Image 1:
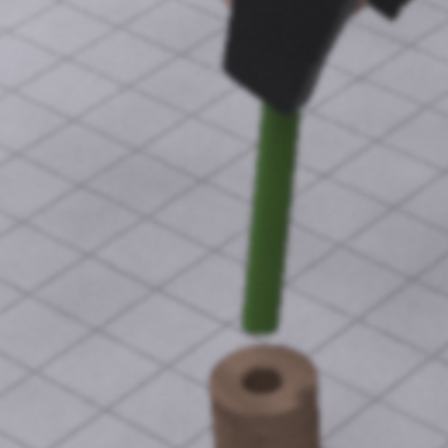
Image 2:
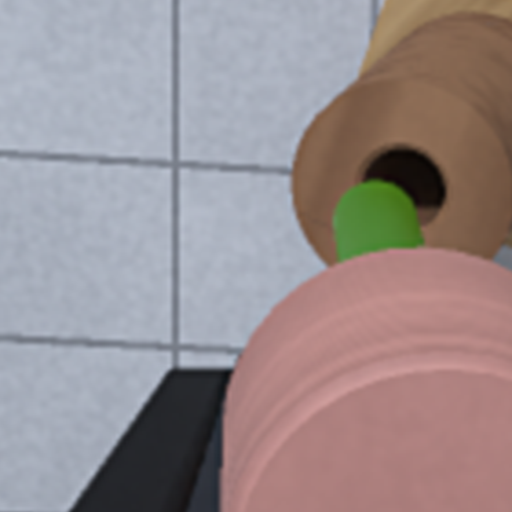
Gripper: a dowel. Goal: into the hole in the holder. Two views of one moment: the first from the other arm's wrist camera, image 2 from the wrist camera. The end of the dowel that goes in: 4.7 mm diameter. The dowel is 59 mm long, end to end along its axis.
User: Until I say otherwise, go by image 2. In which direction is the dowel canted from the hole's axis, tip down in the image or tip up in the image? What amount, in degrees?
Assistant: 0°
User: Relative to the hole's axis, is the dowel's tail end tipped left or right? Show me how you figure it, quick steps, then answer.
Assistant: Tip at (375, 220)
50 mm back along its center line: (429, 491)
If it were straight, that would be at (130, 495)
The difference has a component of 290.4 px right
At about 24.66 px/mm, that's 290.4 / 24.66 = 11.8 mm
Its tail end leans asin(11.8 / 50) = 14° that way, so its tip points left
Final answer: Right
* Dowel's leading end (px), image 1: (259, 328)
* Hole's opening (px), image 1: (263, 379)
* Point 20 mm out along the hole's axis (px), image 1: (254, 247)
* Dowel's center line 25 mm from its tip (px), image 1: (278, 132)
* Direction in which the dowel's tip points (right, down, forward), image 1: [-0.03, 0.81, 0.58]
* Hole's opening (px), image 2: (402, 190)
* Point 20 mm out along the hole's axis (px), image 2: (330, 271)
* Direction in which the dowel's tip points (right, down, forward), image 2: [-0.24, -0.29, 0.93]
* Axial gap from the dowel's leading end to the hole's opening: 8.0 mm
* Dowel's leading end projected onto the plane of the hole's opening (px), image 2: (402, 190)
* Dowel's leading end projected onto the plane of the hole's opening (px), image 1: (262, 379)
